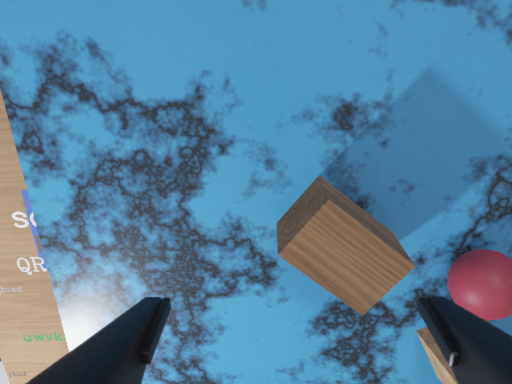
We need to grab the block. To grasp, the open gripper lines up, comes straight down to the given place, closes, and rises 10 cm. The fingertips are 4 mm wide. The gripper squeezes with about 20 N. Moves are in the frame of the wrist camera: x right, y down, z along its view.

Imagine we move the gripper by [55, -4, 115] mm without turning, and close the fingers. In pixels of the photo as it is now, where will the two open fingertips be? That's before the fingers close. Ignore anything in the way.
[300, 244] and [430, 243]

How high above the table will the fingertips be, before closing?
15 mm

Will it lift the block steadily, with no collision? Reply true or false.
false
